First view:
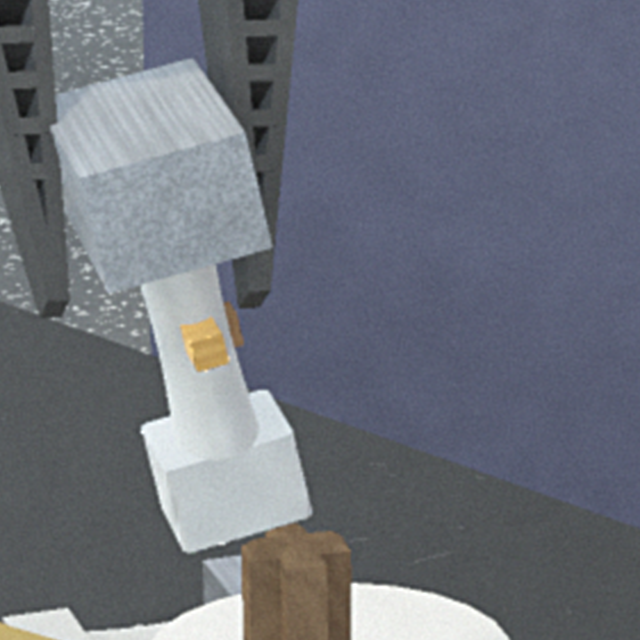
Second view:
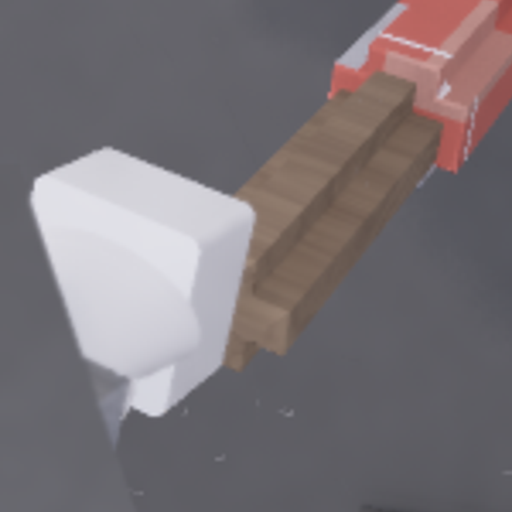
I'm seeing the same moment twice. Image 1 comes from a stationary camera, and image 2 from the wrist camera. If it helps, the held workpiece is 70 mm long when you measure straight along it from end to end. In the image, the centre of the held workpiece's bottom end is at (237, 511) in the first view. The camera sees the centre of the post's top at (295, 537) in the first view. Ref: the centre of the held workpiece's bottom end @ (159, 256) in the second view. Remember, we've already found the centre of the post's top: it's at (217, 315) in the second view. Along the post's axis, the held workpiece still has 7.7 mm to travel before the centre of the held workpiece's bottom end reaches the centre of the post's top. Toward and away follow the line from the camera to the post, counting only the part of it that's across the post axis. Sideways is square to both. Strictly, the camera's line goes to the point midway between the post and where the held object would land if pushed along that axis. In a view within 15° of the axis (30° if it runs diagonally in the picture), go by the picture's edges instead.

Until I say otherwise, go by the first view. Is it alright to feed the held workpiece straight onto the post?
Not yet. Swing the held workpiece's rear end 12 deg right and 3 deg away from the camera, pivoting on its leading end. Move the held workpiece 9 mm right and 7 mm away from the camera. Then push it straight on.
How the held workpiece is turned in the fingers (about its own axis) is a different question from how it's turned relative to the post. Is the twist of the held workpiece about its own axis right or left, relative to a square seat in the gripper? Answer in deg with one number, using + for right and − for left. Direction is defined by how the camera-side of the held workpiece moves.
0
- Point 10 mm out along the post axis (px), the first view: (295, 481)
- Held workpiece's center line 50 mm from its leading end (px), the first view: (166, 231)
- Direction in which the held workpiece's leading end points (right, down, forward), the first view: [0.17, 0.91, 0.37]
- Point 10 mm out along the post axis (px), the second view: (180, 357)
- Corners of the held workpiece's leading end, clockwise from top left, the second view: (101, 143), (258, 207), (220, 374), (68, 302)
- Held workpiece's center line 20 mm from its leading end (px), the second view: (75, 307)
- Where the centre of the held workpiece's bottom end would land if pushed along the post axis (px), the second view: (189, 227)
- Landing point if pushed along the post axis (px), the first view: (237, 556)
